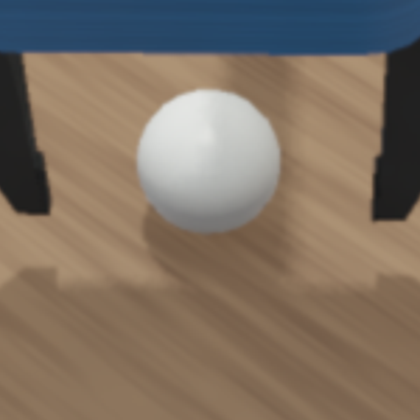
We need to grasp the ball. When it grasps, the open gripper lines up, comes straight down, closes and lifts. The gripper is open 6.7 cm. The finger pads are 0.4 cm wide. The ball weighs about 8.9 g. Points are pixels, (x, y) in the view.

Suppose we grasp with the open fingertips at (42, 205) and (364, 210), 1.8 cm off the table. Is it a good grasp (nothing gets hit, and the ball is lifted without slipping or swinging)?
No
